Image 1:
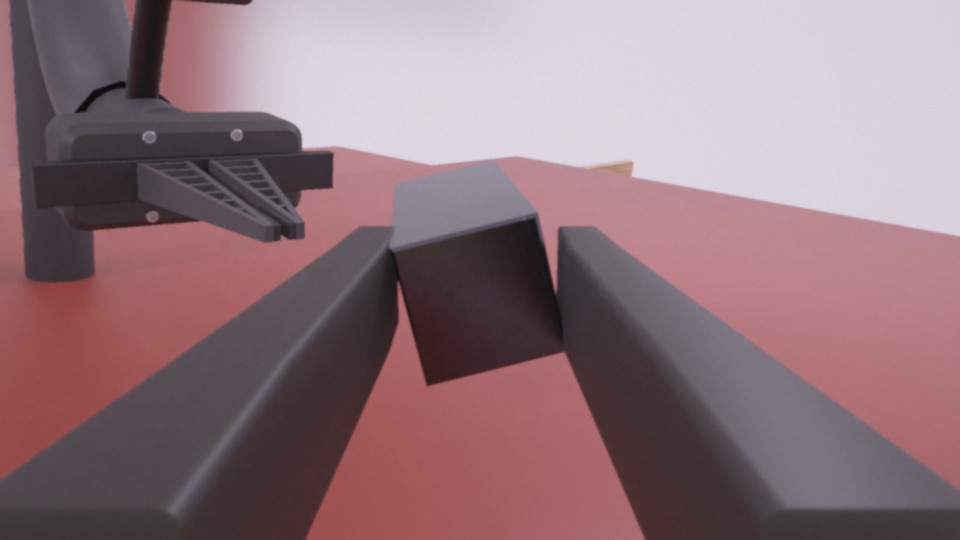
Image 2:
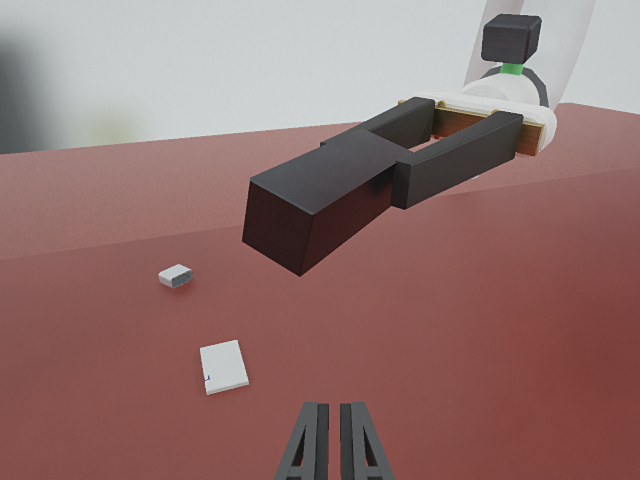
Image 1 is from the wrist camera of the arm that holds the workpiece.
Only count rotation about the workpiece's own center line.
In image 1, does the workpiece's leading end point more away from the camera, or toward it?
Away
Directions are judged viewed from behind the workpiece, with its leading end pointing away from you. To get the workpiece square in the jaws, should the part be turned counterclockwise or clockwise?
Clockwise
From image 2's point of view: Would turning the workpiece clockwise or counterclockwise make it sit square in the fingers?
Counterclockwise
